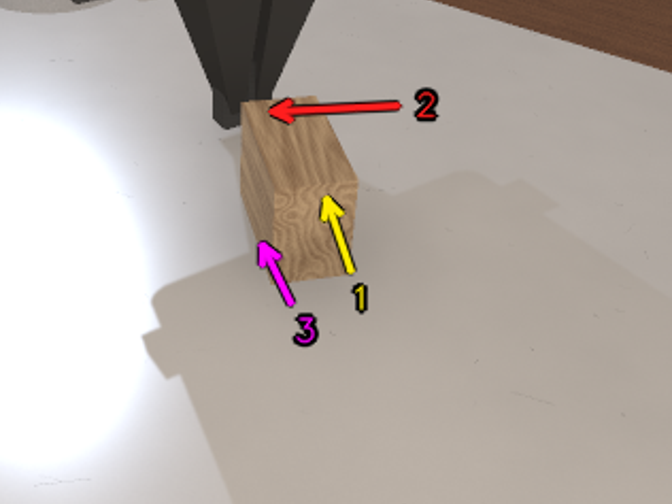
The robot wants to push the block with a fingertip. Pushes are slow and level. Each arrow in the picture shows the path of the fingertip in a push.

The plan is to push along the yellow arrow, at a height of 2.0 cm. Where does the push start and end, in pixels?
From (350, 270) to (326, 199)

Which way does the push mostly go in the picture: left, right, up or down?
up

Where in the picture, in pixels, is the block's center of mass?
(294, 186)

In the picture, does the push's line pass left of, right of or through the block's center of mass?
Right of it

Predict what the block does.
It slides, and turns counterclockwise by about 20° (seen from above).
